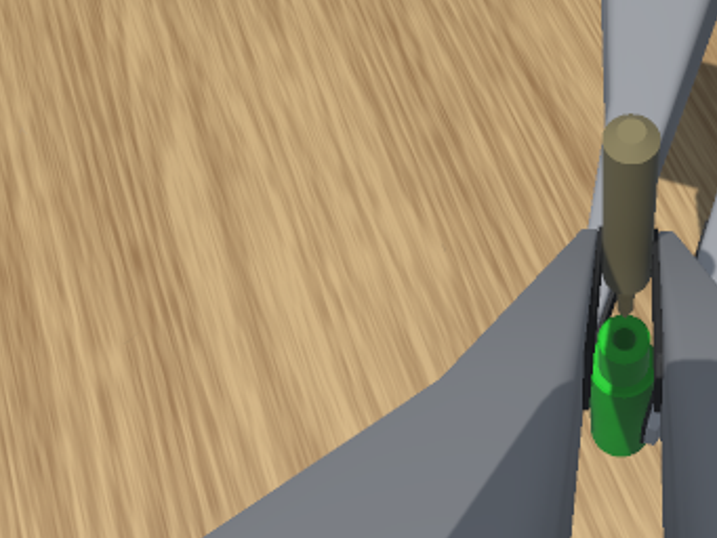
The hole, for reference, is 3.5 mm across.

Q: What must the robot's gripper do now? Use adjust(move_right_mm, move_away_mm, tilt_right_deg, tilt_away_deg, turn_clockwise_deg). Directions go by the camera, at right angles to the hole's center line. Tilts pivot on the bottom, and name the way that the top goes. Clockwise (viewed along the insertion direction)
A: adjust(0.0, 0.0, 0, 0, 0)
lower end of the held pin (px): (625, 316)
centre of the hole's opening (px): (624, 337)
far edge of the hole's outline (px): (624, 327)
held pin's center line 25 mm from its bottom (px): (627, 240)
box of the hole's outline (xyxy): [612, 327, 635, 348]
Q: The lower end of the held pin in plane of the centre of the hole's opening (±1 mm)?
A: no
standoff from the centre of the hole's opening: 8.1 mm
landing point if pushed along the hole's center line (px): (624, 337)
